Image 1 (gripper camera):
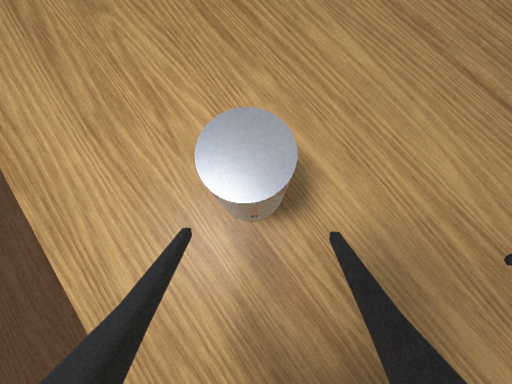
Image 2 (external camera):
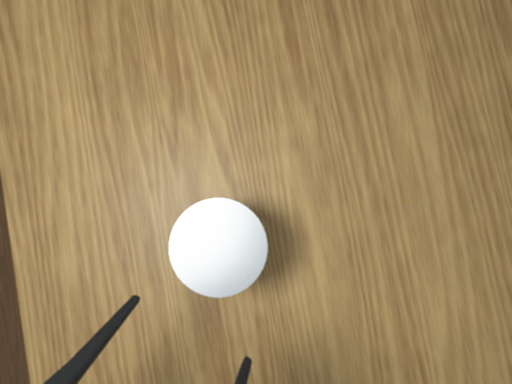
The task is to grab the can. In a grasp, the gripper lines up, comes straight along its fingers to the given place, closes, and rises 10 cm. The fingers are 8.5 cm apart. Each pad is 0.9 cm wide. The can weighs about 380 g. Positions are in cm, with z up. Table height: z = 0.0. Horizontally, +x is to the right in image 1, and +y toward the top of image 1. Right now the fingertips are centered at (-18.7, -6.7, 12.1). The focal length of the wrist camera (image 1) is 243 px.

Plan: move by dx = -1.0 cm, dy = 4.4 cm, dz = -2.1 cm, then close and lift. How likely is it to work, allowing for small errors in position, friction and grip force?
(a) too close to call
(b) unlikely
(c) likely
c
